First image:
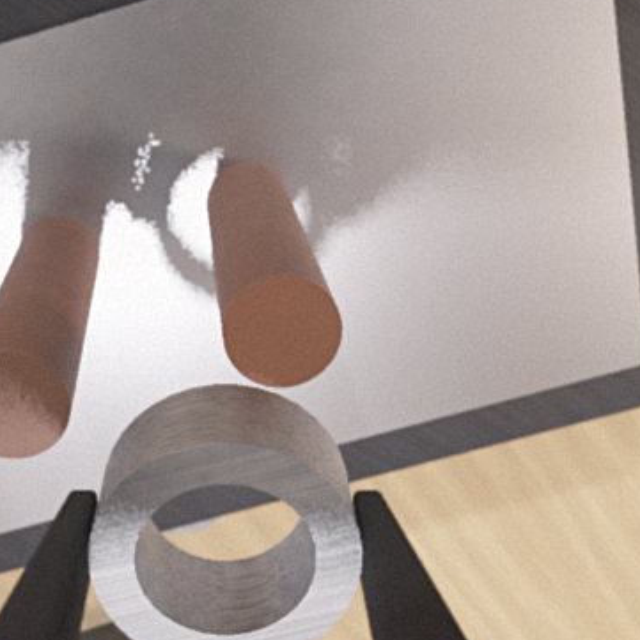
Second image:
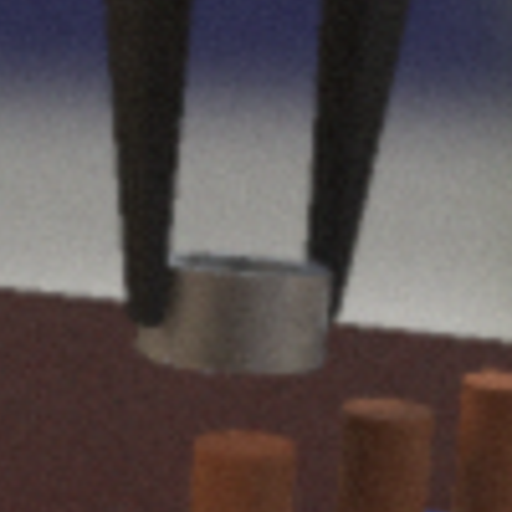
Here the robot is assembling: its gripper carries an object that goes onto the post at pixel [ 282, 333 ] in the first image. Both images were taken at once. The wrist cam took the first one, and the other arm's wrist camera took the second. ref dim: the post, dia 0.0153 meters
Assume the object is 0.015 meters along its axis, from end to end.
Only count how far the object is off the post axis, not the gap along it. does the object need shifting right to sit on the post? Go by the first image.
yes
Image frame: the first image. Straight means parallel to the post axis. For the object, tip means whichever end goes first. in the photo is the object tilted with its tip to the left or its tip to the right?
right
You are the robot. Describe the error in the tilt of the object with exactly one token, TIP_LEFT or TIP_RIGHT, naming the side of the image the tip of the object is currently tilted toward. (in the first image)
TIP_RIGHT
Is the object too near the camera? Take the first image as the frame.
No
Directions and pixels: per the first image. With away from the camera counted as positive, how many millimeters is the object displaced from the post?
16 mm
